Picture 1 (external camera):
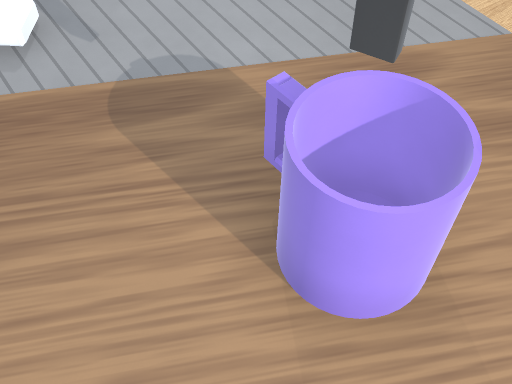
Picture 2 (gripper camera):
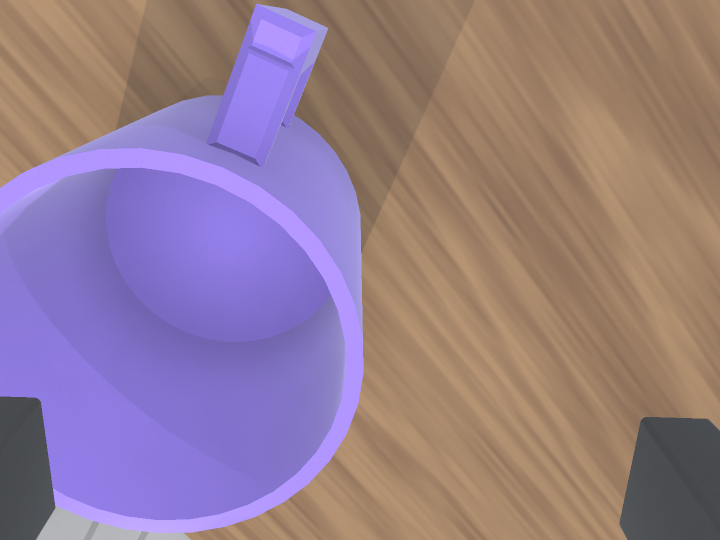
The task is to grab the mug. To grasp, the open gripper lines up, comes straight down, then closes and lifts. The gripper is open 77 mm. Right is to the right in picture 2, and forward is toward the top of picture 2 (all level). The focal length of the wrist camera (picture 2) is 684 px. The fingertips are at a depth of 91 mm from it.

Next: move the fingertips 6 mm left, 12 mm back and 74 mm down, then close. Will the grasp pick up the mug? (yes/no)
yes

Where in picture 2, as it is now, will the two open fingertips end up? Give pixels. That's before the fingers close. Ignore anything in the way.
(160, 313) and (480, 324)

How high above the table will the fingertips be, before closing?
63 mm

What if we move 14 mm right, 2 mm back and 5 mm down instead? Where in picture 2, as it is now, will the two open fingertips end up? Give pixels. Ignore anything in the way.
(167, 448) and (714, 465)

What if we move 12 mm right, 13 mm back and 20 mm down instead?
(185, 450) and (647, 464)

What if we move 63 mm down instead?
(171, 283) and (522, 295)

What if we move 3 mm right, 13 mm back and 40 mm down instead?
(162, 390) and (559, 402)
